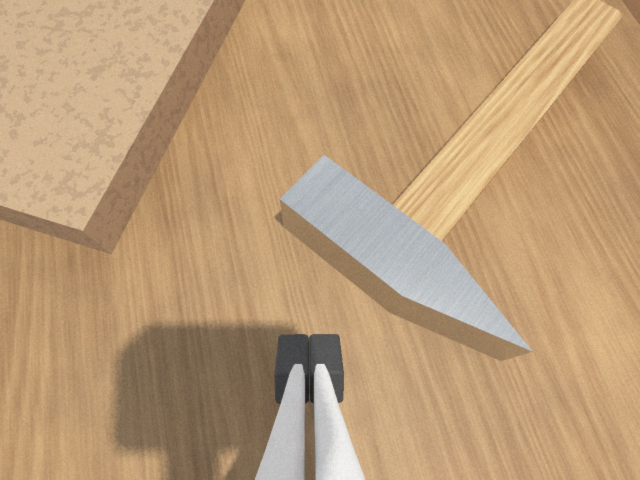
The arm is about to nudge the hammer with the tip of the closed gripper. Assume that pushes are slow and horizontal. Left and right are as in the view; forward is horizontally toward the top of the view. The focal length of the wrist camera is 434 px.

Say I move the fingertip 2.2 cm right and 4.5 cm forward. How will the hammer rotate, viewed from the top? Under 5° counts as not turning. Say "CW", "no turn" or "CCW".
CW

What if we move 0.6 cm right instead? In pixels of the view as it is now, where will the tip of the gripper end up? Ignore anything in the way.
(328, 348)
